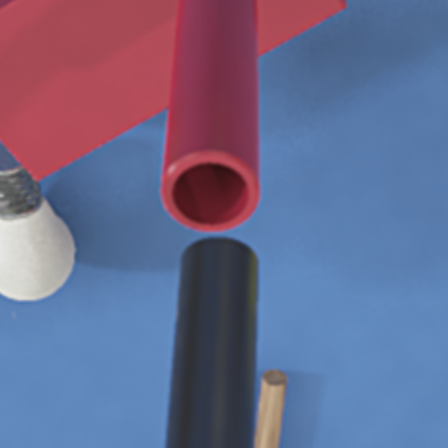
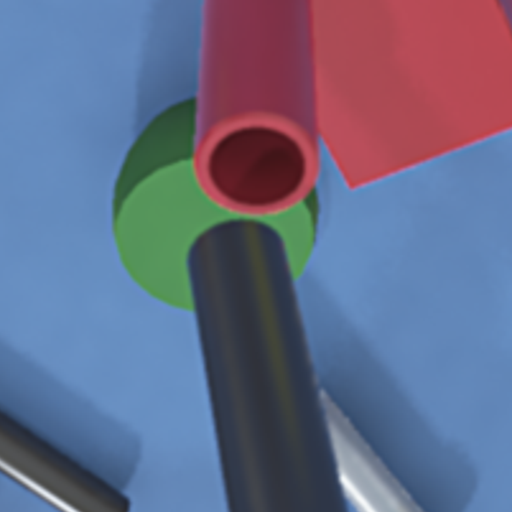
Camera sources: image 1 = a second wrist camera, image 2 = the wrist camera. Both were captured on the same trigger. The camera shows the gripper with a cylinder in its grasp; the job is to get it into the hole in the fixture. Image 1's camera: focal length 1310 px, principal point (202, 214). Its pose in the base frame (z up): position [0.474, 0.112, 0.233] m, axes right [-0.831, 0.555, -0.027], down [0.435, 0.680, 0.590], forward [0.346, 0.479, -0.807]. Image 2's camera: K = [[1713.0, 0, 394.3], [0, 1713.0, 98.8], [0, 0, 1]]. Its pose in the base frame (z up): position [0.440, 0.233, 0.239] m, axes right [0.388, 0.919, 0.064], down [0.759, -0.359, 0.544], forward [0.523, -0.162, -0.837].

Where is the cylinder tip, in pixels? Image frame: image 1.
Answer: (219, 264)

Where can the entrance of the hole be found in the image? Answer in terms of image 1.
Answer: (210, 194)

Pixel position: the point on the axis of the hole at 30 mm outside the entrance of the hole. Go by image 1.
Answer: (204, 354)

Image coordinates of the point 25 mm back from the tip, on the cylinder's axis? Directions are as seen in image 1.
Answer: (210, 443)

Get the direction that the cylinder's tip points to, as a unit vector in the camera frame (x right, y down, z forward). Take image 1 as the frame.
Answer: [0.05, -0.70, 0.71]

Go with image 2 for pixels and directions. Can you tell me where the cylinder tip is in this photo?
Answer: (236, 257)

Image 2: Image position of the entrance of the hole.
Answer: (257, 166)

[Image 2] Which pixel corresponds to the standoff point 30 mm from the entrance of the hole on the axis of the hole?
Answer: (256, 369)

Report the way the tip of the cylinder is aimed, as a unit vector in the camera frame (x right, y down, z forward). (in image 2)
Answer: [-0.21, -0.57, 0.79]

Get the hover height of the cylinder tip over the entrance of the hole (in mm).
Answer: 16.7 mm

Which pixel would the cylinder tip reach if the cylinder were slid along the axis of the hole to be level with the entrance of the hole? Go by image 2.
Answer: (238, 152)

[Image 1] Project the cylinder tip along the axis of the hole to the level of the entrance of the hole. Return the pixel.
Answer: (221, 181)

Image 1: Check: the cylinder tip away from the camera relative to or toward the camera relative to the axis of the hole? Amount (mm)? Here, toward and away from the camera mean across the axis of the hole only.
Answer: Toward, 2.1 mm

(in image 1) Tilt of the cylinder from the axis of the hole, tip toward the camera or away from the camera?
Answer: Toward

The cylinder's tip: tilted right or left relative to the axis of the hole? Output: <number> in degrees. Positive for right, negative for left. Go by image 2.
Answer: -8

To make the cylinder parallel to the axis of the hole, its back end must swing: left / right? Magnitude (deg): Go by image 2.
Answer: Left, 8°
